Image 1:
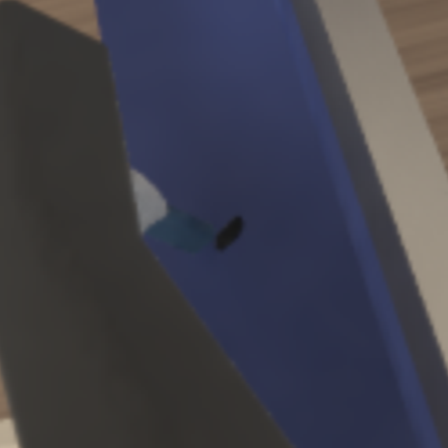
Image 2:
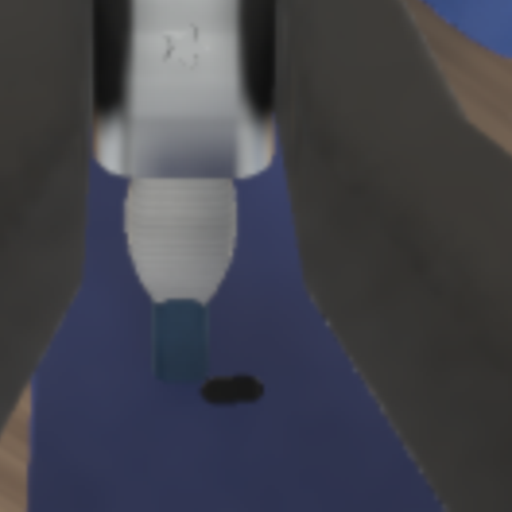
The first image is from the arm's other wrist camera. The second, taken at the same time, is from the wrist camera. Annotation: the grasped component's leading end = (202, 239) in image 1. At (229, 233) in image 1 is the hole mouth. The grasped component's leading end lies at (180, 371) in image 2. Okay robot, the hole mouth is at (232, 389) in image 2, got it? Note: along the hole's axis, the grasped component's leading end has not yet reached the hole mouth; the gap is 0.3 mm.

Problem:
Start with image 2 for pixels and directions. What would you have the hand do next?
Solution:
Swing the grasped component's tail end 3.8 degrees left and 2.3 degrees toward the camera, pivoting on its tip. Roll it 2.3 degrees counterclockwise, as seen from its tail end. Shift the grasped component 3.4 mm right and 1.5 mm toward the camera. Then slide it straight in.
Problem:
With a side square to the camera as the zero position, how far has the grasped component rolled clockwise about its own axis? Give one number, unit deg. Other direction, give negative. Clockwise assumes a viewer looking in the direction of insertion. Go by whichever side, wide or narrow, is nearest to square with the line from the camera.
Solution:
-2.0
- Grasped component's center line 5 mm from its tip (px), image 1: (161, 221)
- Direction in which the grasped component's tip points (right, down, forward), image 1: [0.83, 0.38, 0.40]
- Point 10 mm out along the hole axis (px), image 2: (224, 262)
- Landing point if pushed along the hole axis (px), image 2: (180, 374)
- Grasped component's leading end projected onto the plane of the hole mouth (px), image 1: (204, 240)
